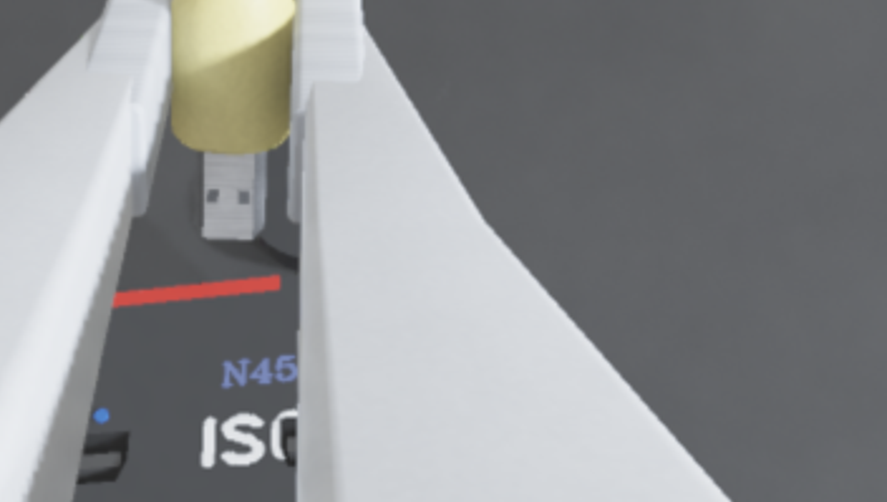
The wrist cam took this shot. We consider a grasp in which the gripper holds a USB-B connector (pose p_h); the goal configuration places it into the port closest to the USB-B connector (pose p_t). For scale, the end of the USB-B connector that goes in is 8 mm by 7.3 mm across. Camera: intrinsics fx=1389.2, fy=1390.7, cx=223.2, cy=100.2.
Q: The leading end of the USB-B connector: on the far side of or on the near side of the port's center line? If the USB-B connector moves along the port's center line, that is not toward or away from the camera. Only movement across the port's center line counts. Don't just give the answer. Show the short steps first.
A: Tip at (229, 224), port at (310, 439)
Gap along the axis ≈ 42.8 mm
Pushed straight in, it lands at (288, 434)
Its miss has a component of 10.1 px to the far side
Scale that way ≈ 6.19 px/mm
Offset = 10.1 / 6.19 = 1.6 mm
Answer: far side
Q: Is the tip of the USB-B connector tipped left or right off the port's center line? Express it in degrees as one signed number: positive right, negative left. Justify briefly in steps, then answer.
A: Tip at (229, 224)
20 mm back along its center line: (232, 66)
If it were straight, that would be at (194, 99)
The difference has a component of 45.5 px right
At about 9.19 px/mm, that's 45.5 / 9.19 = 5.0 mm
Its back end leans asin(5.0 / 20) = 14° that way, so its tip points left
Answer: -14
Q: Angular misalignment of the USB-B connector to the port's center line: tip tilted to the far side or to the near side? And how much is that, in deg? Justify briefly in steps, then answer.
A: If it were straight, the USB-B connector would be seen about 44° from end-on
It's seen about 60° from end-on
Its back end leans 60 - 44 = 16° to the far side, so its tip points to the near side
Answer: 16° to the near side
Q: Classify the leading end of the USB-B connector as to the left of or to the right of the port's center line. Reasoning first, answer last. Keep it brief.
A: Tip at (229, 224), port at (310, 439)
Gap along the axis ≈ 42.8 mm
Pushed straight in, it lands at (288, 434)
Its miss has a component of 19.4 px left
Scale that way ≈ 7.34 px/mm
Offset = 19.4 / 7.34 = 2.6 mm
Answer: left
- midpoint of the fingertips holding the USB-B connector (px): (235, 29)
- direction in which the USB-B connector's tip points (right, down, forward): [-0.01, 0.91, 0.42]
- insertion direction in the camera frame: [0.19, 0.73, 0.66]
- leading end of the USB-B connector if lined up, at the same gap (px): (254, 228)
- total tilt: 21°
